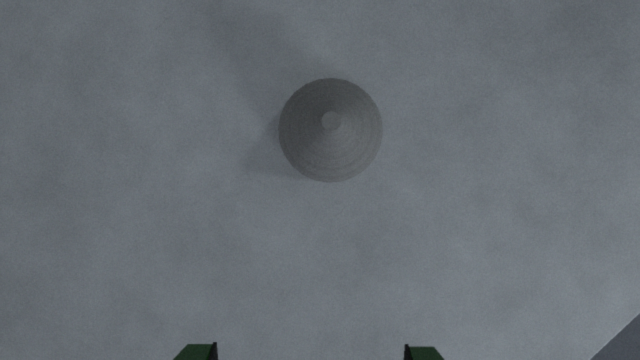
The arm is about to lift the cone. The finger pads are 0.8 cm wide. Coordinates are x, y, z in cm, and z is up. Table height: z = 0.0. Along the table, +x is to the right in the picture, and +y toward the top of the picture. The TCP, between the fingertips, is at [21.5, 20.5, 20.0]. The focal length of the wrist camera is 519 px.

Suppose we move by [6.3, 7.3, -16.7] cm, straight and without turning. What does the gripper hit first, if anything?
Nothing

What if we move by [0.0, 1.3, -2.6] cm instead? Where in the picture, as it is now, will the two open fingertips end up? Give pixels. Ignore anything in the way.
[235, 284] and [391, 286]
